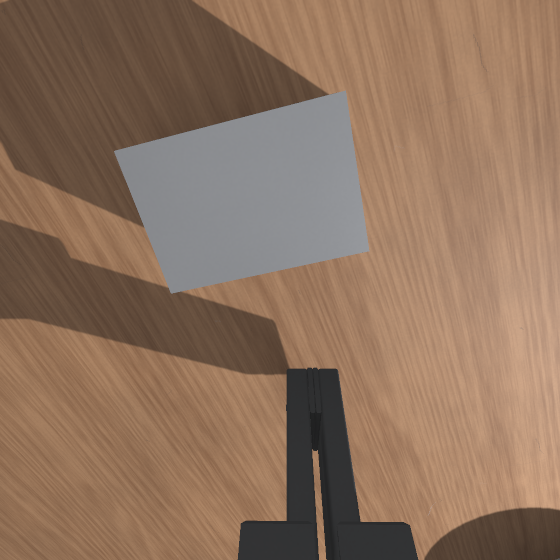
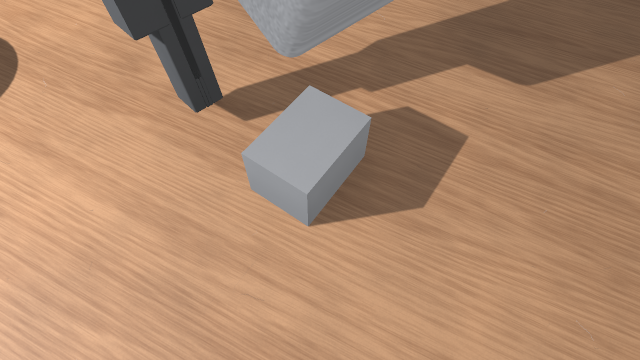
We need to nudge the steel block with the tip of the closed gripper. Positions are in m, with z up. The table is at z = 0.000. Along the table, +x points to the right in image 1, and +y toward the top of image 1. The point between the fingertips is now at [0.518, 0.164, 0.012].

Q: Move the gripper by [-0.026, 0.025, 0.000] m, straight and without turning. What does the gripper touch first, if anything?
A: Nothing
